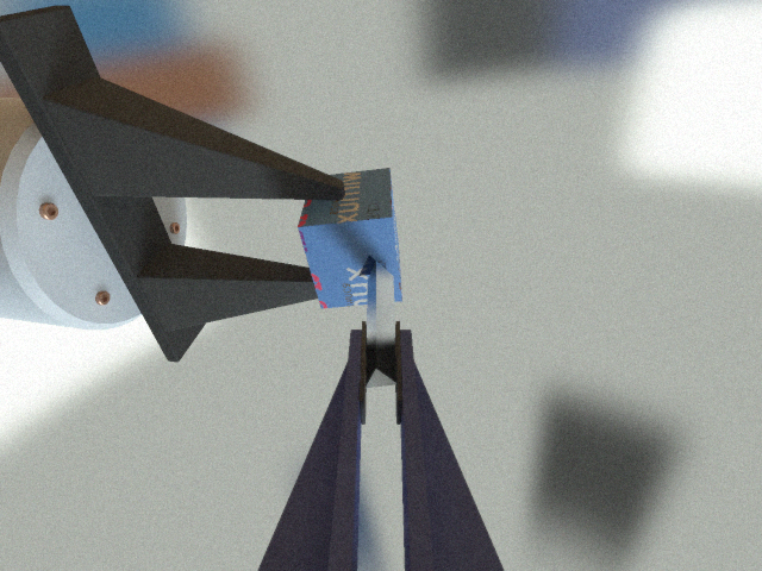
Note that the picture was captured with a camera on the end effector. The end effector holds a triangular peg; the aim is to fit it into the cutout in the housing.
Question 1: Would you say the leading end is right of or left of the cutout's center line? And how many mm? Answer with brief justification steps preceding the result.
Leading end at (379, 272), cutout at (371, 267)
Gap along the axis ≈ 2.2 mm
Pushed straight in, it lands at (379, 267)
Its miss has a component of 7.5 px right
Scale that way ≈ 3.39 px/mm
Offset = 7.5 / 3.39 = 2.2 mm
Answer: Right, 2.2 mm
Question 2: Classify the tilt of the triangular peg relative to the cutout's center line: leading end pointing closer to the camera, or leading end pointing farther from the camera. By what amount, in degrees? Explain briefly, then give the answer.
If it were straight, the triangular peg would be seen about 38° from end-on
It's seen about 40° from end-on
Its back end leans 40 - 38 = 2° farther from the camera, so its leading end points closer to the camera
Answer: Closer, 2°
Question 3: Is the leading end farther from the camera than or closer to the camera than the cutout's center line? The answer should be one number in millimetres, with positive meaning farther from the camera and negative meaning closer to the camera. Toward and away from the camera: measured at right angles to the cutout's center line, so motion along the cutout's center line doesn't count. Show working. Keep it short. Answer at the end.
Leading end at (379, 272), cutout at (371, 267)
Gap along the axis ≈ 2.2 mm
Pushed straight in, it lands at (379, 267)
Its miss has a component of 0.2 px closer to the camera
Scale that way ≈ 2.7 px/mm
Offset = 0.2 / 2.7 = 0.1 mm
Answer: -0.1
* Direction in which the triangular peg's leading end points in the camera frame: [-0.01, -0.66, 0.75]
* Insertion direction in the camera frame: [0.00, -0.64, 0.77]
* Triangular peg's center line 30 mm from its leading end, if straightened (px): (379, 350)
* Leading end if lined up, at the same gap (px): (371, 272)
